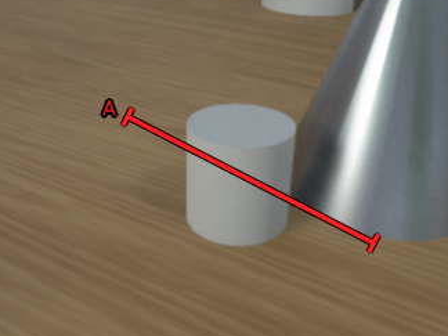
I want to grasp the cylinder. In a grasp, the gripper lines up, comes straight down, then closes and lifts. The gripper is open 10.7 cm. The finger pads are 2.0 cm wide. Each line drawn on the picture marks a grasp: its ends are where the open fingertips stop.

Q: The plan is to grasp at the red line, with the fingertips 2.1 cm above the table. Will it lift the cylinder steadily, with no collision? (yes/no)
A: yes
